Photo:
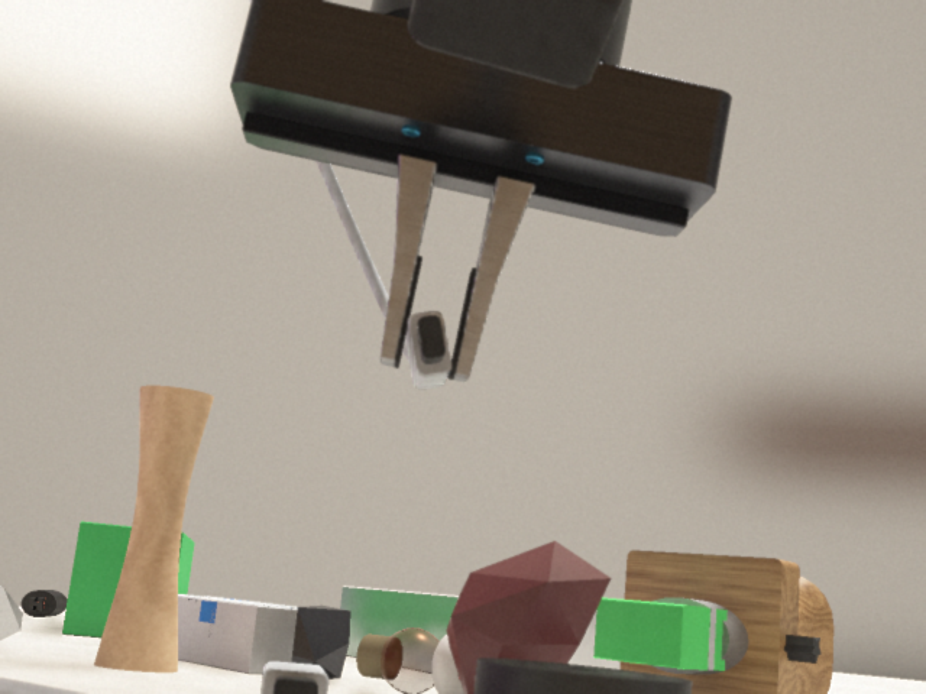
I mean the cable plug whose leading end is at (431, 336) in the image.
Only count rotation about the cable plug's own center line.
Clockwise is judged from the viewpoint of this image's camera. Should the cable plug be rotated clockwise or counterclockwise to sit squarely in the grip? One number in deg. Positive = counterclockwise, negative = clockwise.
-21.3
